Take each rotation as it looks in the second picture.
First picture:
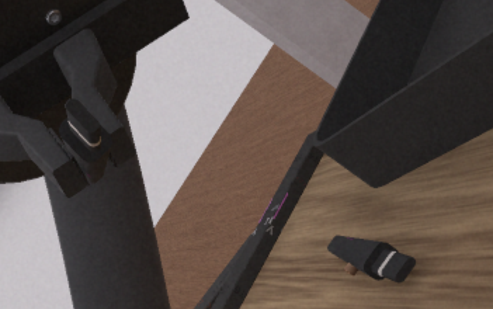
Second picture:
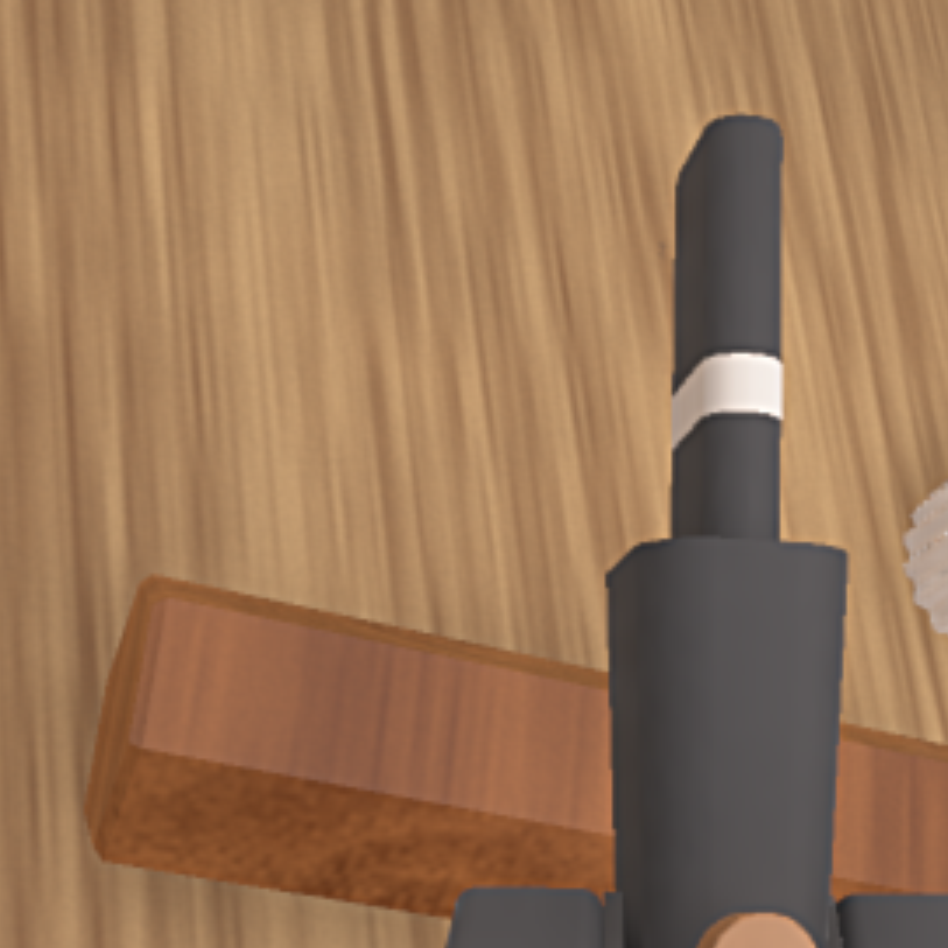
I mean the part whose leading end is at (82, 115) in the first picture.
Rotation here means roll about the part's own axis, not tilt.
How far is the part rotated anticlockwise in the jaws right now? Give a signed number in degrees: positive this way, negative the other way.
-9
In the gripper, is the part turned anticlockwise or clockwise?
Clockwise
